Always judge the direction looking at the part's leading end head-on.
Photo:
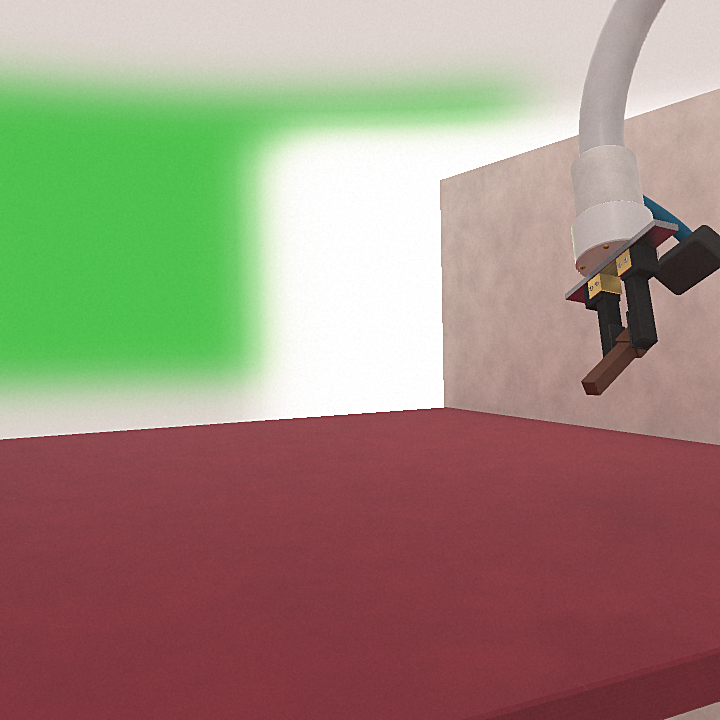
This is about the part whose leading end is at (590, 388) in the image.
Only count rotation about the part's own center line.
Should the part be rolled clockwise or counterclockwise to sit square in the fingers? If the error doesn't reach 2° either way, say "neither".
Counterclockwise
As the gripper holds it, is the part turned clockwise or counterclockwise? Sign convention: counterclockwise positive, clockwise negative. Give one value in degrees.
-28
